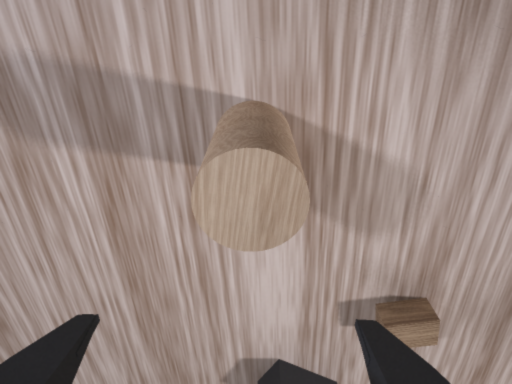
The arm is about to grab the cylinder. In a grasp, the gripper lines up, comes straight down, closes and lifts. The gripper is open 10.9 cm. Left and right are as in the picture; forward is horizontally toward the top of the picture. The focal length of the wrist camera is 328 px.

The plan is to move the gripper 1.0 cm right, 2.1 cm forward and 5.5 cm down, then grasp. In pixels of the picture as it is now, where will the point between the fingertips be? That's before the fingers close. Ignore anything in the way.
[253, 210]

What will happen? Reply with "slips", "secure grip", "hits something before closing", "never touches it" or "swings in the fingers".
never touches it
